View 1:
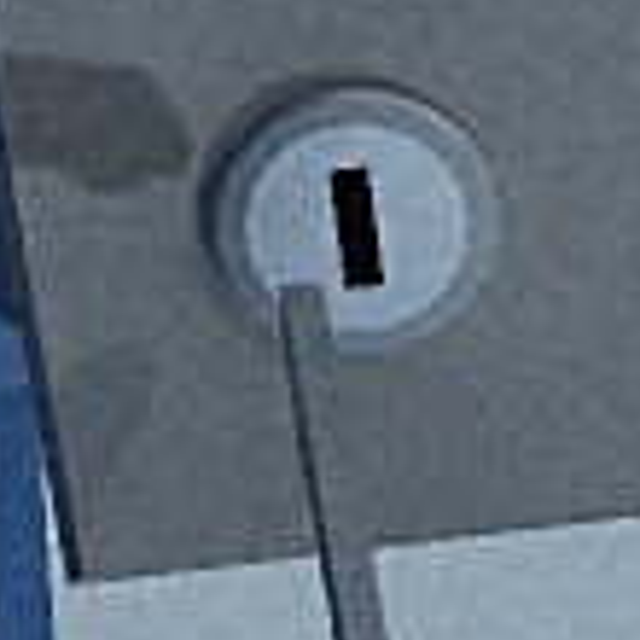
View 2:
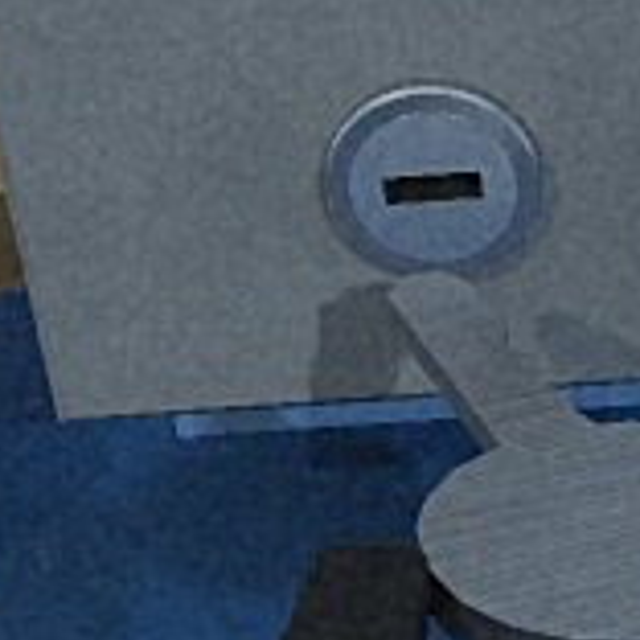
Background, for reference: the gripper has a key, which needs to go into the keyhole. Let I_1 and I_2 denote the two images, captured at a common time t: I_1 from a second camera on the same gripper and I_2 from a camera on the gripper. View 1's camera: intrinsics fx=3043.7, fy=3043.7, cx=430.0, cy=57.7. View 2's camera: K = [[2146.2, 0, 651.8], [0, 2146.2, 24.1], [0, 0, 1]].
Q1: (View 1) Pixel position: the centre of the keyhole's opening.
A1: (356, 228)

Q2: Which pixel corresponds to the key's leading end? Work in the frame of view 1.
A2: (297, 296)

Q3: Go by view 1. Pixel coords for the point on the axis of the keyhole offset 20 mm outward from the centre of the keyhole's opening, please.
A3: (358, 368)

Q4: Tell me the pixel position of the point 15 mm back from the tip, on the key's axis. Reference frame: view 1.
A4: (331, 491)

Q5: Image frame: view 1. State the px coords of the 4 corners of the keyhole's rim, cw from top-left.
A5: (327, 170), (368, 165), (384, 285), (345, 290)

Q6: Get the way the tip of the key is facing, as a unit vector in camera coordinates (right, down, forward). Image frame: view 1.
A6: [-0.16, -0.67, 0.72]

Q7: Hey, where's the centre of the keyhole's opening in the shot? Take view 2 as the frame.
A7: (433, 187)

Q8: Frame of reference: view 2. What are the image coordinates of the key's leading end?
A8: (424, 285)

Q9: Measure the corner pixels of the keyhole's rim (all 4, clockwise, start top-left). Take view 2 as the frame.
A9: (381, 178), (480, 170), (483, 197), (386, 204)

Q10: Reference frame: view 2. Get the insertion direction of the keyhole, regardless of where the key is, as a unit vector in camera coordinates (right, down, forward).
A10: [0.00, -0.40, 0.92]

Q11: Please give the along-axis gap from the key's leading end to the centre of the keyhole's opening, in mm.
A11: 9.6 mm

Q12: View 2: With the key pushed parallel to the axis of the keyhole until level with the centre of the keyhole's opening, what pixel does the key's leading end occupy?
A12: (436, 226)

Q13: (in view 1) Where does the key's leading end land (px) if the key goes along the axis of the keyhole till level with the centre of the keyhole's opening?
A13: (299, 232)

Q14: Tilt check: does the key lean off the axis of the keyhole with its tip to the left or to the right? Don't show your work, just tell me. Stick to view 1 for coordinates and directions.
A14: left

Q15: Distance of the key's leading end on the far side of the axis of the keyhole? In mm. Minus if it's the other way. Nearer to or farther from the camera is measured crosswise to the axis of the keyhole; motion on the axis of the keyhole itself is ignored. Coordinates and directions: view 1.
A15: 0.3

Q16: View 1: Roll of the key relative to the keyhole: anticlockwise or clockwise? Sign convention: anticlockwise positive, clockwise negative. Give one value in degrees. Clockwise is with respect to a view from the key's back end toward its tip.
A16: -6

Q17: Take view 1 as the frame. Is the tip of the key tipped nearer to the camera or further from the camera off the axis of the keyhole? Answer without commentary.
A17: nearer

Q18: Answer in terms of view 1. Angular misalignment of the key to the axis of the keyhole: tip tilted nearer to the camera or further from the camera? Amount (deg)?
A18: nearer, 23°

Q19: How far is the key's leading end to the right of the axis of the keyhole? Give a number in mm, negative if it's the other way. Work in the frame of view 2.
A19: 0.9

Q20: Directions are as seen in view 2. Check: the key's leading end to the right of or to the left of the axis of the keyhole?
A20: right

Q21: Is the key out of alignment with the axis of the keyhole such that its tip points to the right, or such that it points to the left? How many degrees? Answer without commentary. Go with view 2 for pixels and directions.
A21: left, 21°

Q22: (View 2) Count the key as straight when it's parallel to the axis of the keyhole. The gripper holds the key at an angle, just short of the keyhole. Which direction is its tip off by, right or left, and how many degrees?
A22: Left, 21 degrees
